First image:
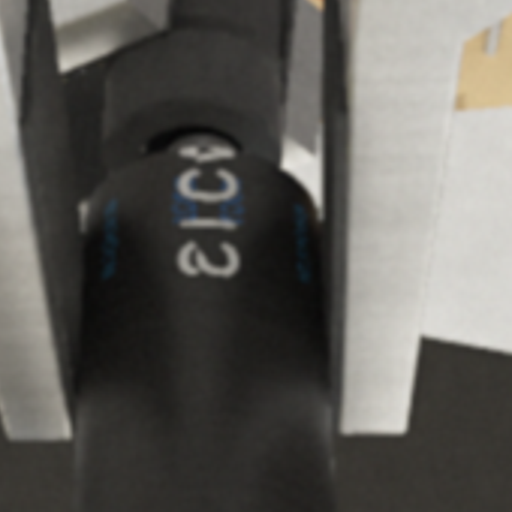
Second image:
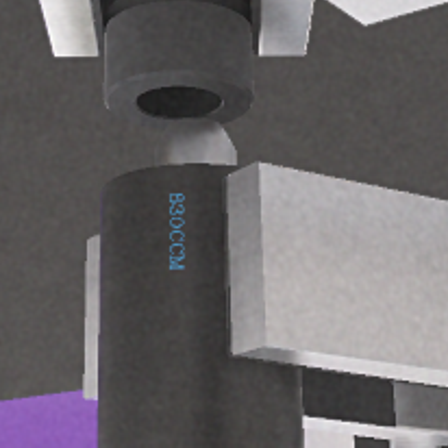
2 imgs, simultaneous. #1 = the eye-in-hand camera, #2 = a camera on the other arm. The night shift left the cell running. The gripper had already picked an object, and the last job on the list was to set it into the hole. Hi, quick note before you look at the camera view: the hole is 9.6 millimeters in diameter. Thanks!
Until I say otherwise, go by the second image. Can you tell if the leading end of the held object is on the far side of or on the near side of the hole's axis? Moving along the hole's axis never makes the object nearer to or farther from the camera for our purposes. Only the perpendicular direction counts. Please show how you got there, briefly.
The second image: tip at [194, 128], hole at [178, 103]
The first image: tip at [201, 158], hole at [193, 160]
Let g be the gap along the axis, d the offset away from the second image's camera, and s the offset to the right in the second image
s ≈ 1.7 mm
In the second image it looks 2.7 mm out along the axis: 0.93 g + 0.38 d = 2.7
In the first image it looks 0.8 mm across the axis (right is positive): 0.8 d - 0.6 s = 0.8
Solving: g = 2.0 mm, d = 2.3 mm
=> far side
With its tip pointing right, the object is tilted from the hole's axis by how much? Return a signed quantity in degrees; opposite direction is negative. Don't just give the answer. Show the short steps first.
Tip at [194, 128]
30 mm back along its center line: [199, 405]
If it were straight, that would be at [197, 405]
The difference has a component of 1.9 px right
At about 9.82 px/mm, that's 1.9 / 9.82 = 0.2 mm
Its rear end leans asin(0.2 / 30) = 0° that way
=> 0
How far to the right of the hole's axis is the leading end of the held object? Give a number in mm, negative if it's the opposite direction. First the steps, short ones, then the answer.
Tip at [194, 128], hole at [178, 103]
Gap along the axis ≈ 2.0 mm
Pushed straight in, it lands at [194, 111]
Its miss has a component of 15.2 px right
Scale that way ≈ 8.9 px/mm
Offset = 15.2 / 8.9 = 1.7 mm
=> 1.7
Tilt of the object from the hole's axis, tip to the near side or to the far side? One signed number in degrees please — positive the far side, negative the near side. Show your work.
Tip at [194, 128]
30 mm back along its center line: [199, 405]
If it were straight, that would be at [197, 405]
The difference has a component of 0.8 px to the far side
At about 1.89 px/mm, that's 0.8 / 1.89 = 0.4 mm
Its rear end leans asin(0.4 / 30) = 1° that way, so its tip points to the near side
=> -1
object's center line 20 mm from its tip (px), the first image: [202, 337]
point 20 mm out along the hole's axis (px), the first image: [192, 337]
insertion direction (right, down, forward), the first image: [0.04, -0.79, 0.62]
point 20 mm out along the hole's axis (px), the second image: [179, 281]
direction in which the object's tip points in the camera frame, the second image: [0.02, -0.88, 0.48]
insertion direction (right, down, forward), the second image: [0.02, -0.87, 0.49]
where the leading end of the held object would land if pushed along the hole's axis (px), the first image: [201, 141]
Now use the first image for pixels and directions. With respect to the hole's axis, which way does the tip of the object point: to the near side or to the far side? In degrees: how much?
1° to the far side
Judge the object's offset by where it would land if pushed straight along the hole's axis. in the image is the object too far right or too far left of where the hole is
too far right
